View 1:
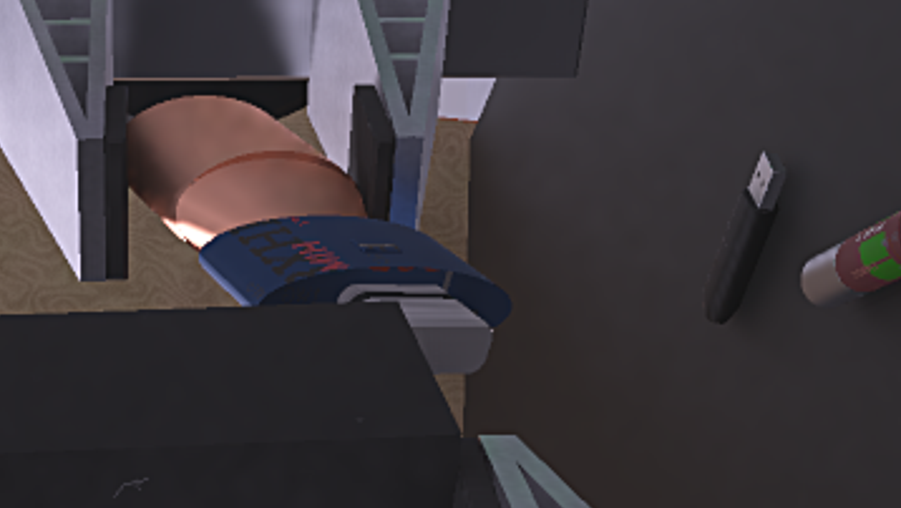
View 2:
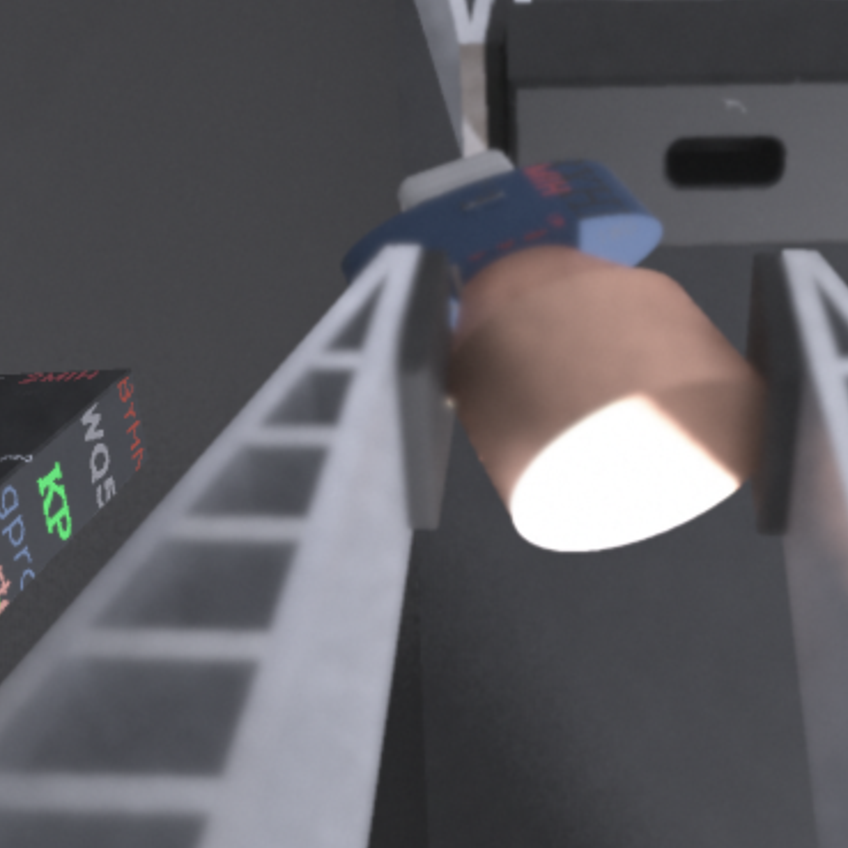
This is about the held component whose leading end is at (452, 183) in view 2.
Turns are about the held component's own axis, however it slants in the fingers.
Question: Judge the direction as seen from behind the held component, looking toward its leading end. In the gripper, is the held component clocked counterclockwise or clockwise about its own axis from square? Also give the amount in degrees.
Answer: 11 degrees counterclockwise

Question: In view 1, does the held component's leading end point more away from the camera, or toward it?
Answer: toward

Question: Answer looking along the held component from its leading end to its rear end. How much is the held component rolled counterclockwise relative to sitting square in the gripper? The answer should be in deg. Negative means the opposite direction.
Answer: -11

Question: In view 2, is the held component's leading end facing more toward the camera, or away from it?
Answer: away
